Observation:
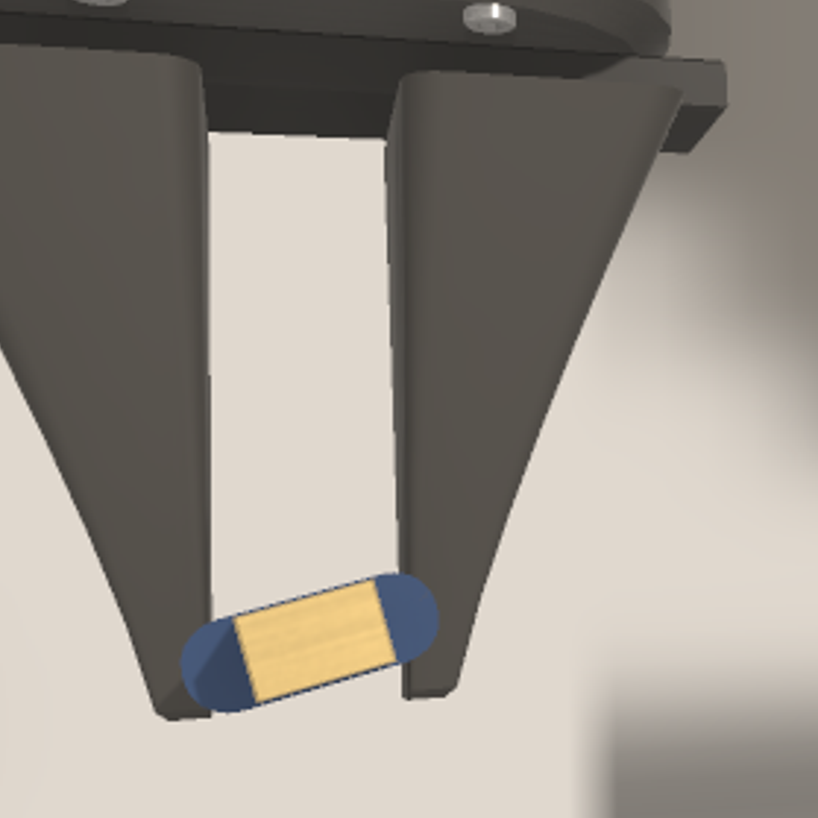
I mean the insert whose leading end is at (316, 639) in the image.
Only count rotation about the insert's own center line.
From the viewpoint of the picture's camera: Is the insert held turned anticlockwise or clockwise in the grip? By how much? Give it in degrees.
anticlockwise, 13°
